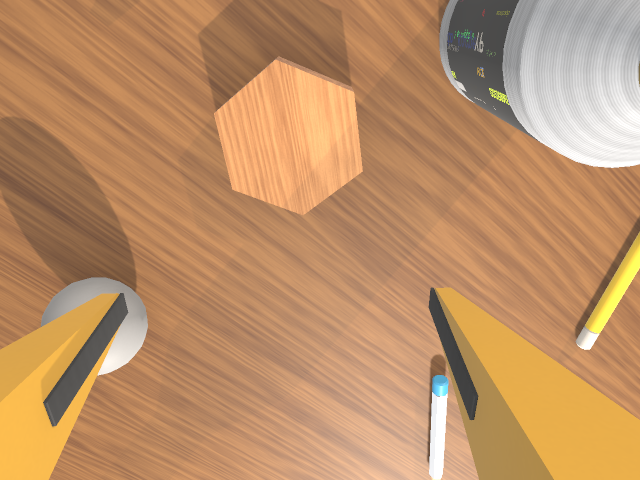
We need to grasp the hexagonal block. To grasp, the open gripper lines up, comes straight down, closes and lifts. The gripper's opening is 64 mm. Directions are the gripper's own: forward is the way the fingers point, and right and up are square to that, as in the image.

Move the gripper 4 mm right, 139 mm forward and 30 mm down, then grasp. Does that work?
No
